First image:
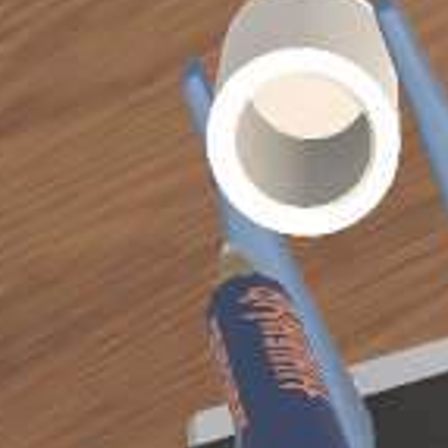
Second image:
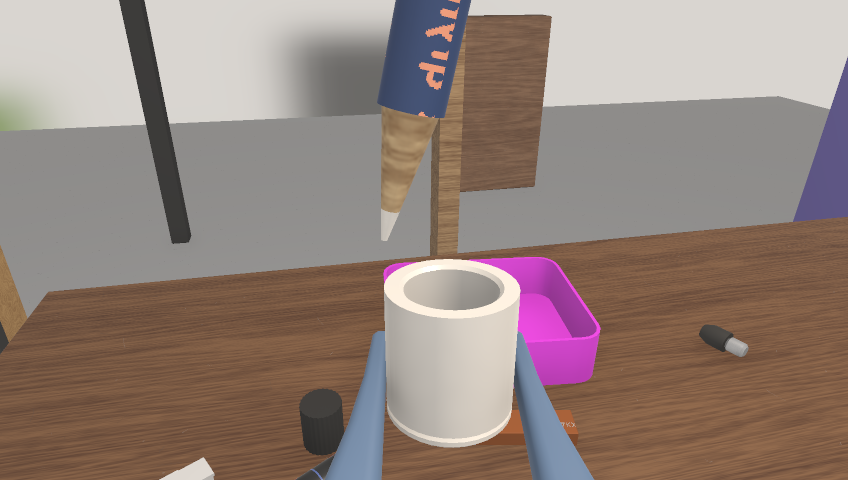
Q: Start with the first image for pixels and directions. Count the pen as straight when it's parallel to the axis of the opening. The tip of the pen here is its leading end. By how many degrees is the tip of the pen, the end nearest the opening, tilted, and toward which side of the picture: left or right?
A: 11° to the left

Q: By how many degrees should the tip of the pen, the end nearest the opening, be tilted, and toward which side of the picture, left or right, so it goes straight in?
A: 11° to the right

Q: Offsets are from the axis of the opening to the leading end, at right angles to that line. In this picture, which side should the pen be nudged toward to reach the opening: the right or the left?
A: It should be nudged toward the right.

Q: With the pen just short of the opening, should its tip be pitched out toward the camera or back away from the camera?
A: Out toward the camera

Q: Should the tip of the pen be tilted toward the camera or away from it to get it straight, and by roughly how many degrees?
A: Toward the camera, 6°

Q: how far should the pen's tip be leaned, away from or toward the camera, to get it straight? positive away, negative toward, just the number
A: -6°

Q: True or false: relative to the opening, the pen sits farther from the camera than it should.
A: True

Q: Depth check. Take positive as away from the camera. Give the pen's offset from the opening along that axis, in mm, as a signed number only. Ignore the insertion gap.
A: +10.1

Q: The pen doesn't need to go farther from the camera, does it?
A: No, it doesn't.
